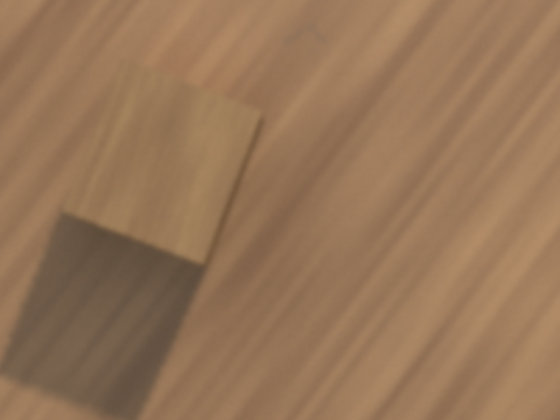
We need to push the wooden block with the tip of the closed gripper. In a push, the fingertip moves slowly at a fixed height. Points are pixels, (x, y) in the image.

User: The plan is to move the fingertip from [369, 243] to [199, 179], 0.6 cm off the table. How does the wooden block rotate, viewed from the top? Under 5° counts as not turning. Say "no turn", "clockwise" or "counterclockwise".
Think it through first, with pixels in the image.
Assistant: In the image, it goes mostly left.
The center of mass is at [165, 165].
The push's line passes through the center of mass.
Pushing left, through the center of mass, slides it with almost no turn.
Answer: no turn
